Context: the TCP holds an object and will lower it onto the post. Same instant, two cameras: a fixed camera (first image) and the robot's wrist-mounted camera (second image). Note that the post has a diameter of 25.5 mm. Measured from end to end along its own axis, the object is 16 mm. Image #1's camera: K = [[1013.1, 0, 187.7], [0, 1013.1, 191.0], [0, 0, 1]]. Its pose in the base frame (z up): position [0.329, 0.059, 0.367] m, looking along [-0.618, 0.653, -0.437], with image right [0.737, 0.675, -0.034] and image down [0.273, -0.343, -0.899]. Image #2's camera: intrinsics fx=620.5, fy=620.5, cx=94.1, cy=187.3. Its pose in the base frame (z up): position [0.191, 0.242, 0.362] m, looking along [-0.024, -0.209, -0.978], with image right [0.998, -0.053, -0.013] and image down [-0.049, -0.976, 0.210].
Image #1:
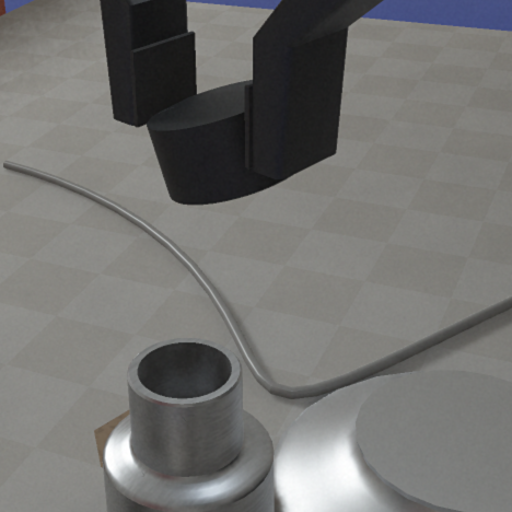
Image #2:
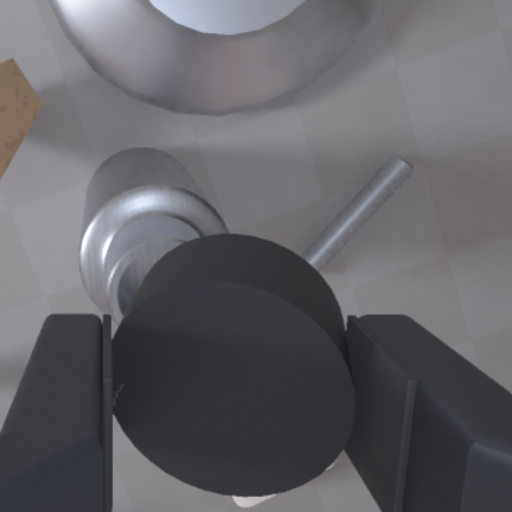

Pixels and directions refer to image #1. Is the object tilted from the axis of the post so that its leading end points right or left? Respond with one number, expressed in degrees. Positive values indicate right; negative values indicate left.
15
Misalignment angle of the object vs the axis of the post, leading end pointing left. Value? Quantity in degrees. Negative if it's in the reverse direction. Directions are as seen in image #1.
-15
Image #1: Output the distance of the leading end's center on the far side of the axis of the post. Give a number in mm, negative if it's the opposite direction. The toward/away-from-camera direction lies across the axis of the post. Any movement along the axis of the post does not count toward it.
5
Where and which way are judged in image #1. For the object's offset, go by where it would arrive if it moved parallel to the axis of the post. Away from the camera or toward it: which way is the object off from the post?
away
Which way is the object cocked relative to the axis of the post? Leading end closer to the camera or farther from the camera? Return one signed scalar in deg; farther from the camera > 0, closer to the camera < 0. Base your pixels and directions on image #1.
-8
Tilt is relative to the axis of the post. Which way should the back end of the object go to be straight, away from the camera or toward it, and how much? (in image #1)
Toward the camera, 8 degrees.
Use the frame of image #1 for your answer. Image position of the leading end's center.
(238, 175)
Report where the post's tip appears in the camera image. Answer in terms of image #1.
(184, 369)
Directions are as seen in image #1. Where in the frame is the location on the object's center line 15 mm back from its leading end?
(218, 107)
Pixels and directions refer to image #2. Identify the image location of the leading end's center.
(234, 329)
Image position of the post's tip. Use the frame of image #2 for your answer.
(165, 294)
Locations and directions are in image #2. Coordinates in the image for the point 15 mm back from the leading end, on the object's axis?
(223, 390)
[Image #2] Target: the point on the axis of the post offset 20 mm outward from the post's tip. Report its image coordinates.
(175, 334)
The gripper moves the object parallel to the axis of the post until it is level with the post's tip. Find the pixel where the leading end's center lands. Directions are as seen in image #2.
(191, 239)
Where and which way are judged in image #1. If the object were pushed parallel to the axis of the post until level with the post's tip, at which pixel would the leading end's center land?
(241, 354)
